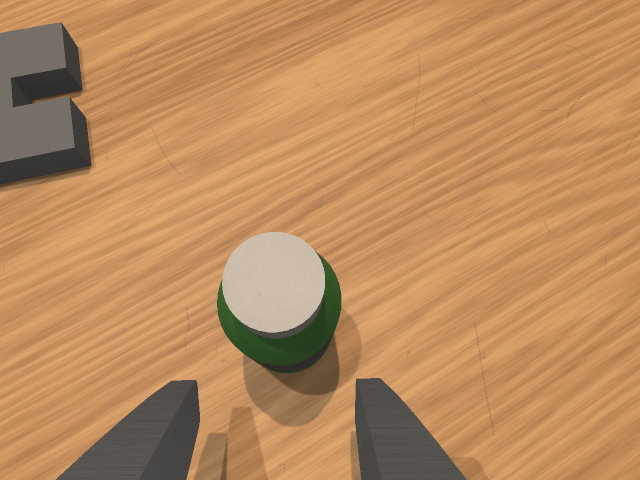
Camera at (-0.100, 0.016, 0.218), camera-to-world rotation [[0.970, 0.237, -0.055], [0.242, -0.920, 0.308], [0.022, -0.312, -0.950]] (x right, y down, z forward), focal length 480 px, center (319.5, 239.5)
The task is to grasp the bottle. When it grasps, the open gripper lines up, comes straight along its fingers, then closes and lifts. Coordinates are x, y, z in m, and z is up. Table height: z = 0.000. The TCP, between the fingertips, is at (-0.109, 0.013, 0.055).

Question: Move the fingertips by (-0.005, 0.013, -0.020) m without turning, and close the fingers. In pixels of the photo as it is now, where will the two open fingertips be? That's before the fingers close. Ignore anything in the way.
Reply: (209, 361) and (345, 360)

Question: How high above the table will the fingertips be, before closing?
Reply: 0.035 m

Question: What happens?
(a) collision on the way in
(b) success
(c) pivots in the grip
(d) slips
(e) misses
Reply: d
